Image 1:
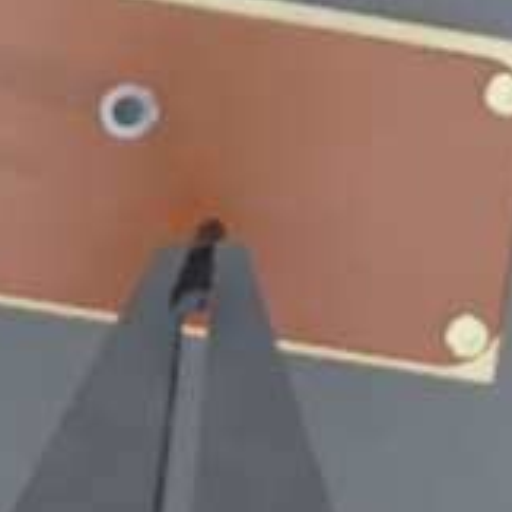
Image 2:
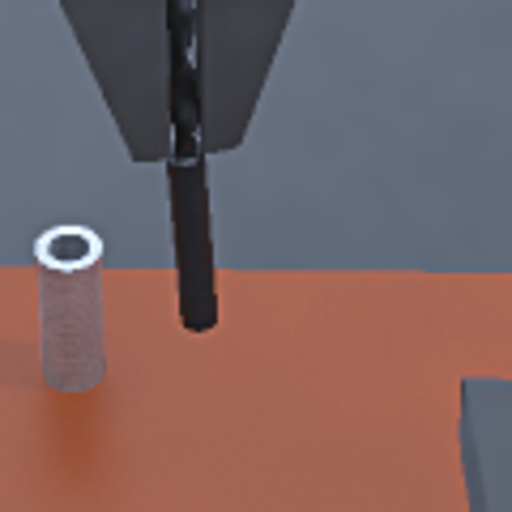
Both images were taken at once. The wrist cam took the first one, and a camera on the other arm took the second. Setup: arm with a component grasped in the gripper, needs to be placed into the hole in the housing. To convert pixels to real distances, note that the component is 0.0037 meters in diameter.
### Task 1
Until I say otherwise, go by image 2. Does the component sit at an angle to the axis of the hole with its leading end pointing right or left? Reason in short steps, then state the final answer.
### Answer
Leading end at (199, 321)
30 mm back along its center line: (179, 88)
If it were straight, that would be at (198, 80)
The difference has a component of 18.9 px left
At about 10.86 px/mm, that's 18.9 / 10.86 = 1.7 mm
Its tail end leans asin(1.7 / 30) = 3° that way, so its leading end points right
So: Right
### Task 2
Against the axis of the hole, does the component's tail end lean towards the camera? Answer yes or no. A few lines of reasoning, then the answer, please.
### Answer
Leading end at (199, 321)
30 mm back along its center line: (179, 88)
If it were straight, that would be at (198, 80)
The difference has a component of 6.1 px towards the camera
At about 6.65 px/mm, that's 6.1 / 6.65 = 0.9 mm
Its tail end leans asin(0.9 / 30) = 2° that way, so its leading end points away from the camera
So: Yes
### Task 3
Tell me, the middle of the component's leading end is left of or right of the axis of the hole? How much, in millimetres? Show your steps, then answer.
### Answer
Leading end at (199, 321), hole at (68, 247)
Gap along the axis ≈ 2.8 mm
Pushed straight in, it lands at (199, 342)
Its miss has a component of 128.7 px right
Scale that way ≈ 9.82 px/mm
Offset = 128.7 / 9.82 = 13.1 mm
So: Right, 13.1 mm
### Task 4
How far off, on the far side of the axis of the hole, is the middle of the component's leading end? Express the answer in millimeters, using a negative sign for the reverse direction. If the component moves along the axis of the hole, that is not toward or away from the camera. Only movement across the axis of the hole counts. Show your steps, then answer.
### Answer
Leading end at (199, 321), hole at (68, 247)
Gap along the axis ≈ 2.8 mm
Pushed straight in, it lands at (199, 342)
Its miss has a component of 98.7 px towards the camera
Scale that way ≈ 6.67 px/mm
Offset = 98.7 / 6.67 = 14.8 mm
So: -14.8
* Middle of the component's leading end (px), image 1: (211, 232)
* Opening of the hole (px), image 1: (127, 111)
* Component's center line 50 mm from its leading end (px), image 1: (187, 304)
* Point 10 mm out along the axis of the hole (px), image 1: (123, 112)
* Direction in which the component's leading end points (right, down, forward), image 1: [0.00, 0.02, 1.00]
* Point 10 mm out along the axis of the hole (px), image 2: (65, 173)
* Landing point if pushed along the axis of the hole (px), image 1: (211, 230)
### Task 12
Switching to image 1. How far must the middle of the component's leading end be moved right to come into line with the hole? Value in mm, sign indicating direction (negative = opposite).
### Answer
-11.4
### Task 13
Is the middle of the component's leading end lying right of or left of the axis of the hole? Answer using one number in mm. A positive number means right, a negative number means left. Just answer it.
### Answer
+11.4
